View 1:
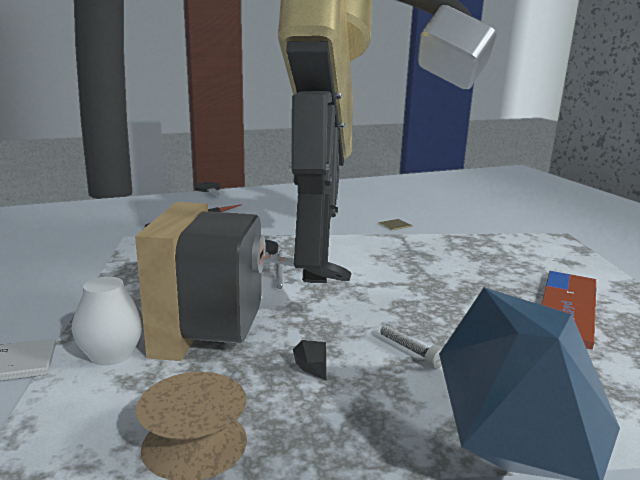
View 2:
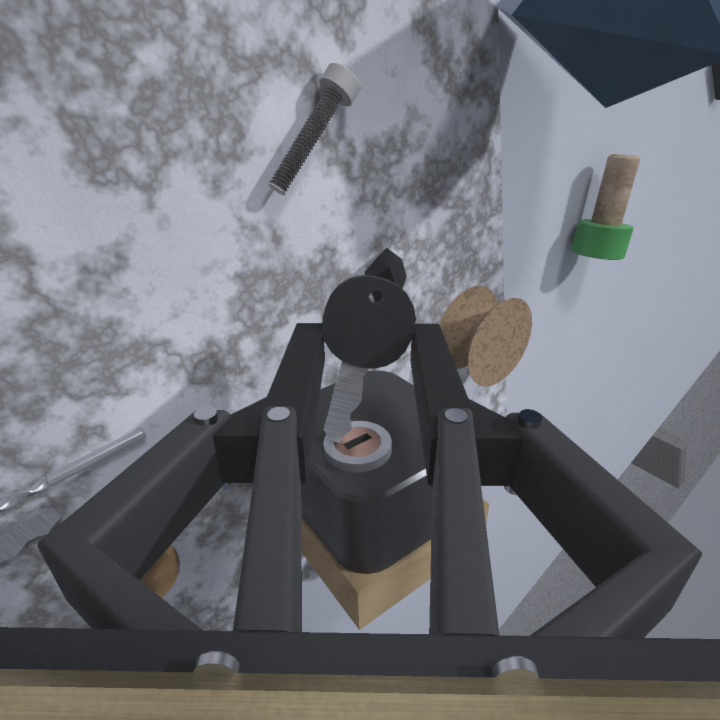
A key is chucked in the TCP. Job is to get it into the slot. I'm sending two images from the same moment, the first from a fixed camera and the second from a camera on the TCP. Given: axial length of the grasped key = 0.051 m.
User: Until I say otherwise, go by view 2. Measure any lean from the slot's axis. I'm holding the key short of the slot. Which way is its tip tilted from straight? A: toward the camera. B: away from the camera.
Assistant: A
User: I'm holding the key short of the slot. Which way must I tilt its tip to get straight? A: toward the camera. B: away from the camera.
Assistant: B
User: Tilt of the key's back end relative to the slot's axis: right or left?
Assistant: right
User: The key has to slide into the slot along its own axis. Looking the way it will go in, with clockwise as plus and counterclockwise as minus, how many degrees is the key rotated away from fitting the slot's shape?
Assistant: +37°
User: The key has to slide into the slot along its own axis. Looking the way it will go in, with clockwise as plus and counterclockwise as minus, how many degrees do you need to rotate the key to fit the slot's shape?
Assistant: -37°
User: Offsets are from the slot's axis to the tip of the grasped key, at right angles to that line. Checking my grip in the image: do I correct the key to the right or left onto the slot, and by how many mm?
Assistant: Right, 6.8 mm
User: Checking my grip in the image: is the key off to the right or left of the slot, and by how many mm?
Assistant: Left, 6.8 mm
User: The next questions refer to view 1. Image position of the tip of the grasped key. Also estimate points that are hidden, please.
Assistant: [265, 256]
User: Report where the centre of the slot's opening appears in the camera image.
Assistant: [261, 253]
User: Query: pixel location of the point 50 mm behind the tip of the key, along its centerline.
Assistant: [346, 274]
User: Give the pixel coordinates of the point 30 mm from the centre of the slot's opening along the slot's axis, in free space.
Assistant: [315, 257]
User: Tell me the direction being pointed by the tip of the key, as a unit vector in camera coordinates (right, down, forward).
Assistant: [-0.90, -0.17, 0.41]
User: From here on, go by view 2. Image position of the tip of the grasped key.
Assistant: [335, 439]
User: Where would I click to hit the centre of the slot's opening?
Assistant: [357, 441]
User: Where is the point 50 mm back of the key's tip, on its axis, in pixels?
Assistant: [379, 283]
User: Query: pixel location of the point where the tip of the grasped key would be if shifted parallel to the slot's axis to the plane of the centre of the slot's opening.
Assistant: [335, 441]
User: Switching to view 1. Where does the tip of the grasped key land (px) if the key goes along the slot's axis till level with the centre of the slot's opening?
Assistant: [263, 256]
